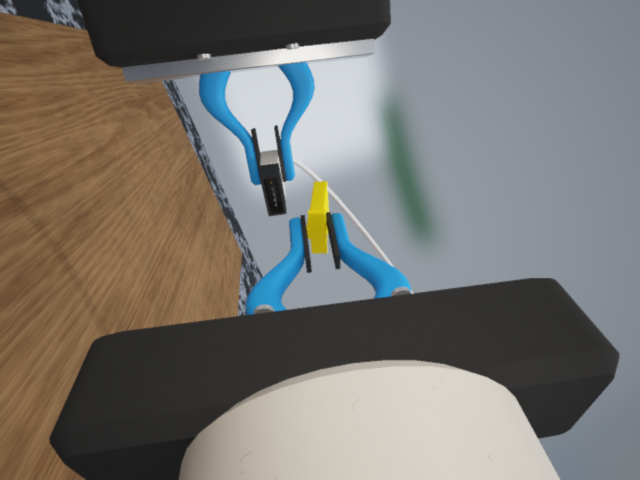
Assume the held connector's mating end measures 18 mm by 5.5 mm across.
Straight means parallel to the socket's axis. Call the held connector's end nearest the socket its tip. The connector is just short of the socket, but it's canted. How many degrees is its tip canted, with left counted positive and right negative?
-10.1°
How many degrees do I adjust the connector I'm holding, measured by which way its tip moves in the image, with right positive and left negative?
-10.1°
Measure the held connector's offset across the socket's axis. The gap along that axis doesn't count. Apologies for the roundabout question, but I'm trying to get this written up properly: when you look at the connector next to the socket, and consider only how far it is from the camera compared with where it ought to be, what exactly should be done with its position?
Move it farther from the camera
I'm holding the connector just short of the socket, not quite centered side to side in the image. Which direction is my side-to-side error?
Rightward.
